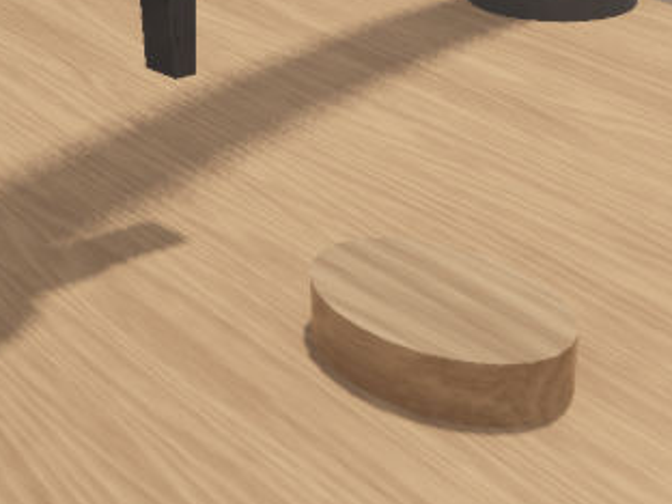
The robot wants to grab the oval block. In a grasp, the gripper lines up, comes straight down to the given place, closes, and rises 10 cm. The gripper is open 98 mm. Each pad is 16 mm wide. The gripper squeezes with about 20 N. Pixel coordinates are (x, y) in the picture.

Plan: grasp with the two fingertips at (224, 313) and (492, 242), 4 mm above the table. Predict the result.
It slips out as the fingers close.
